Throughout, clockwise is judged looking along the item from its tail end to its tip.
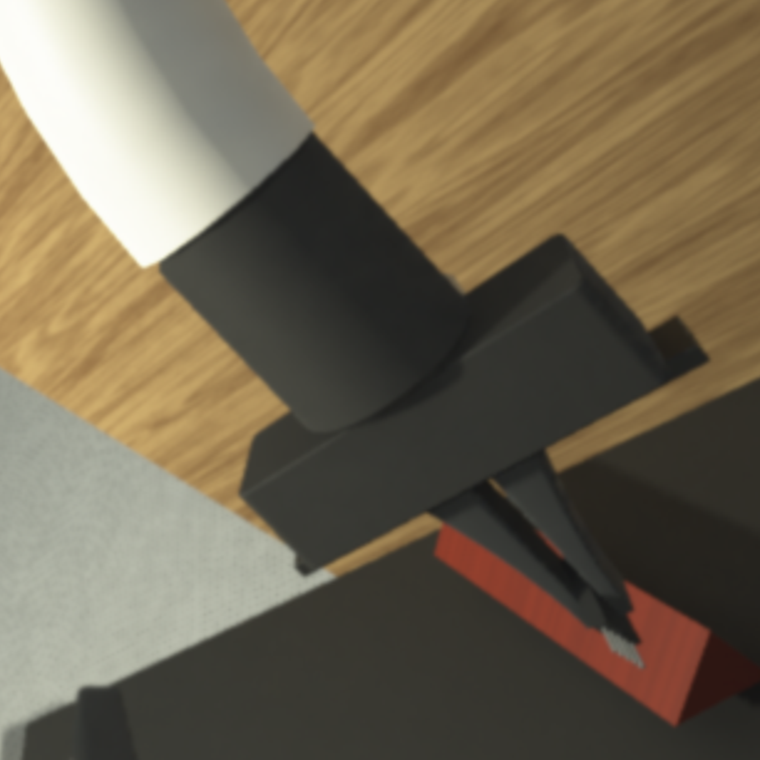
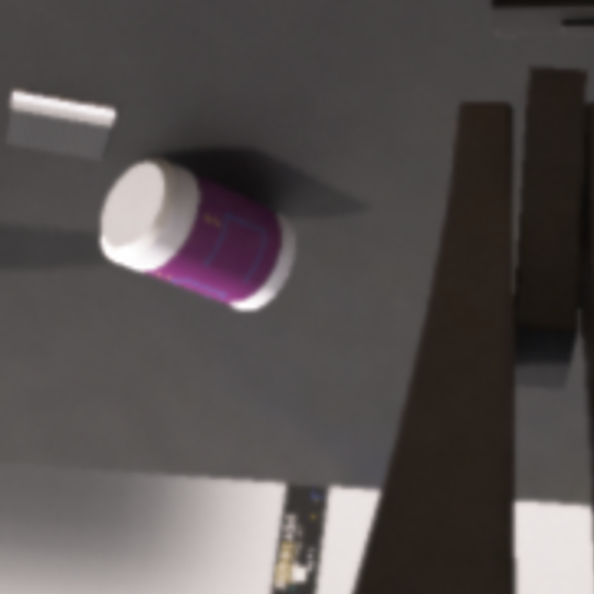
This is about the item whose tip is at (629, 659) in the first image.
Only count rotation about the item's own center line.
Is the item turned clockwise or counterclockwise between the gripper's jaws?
clockwise
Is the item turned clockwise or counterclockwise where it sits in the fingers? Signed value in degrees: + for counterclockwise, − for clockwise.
-4
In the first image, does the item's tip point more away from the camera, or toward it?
toward
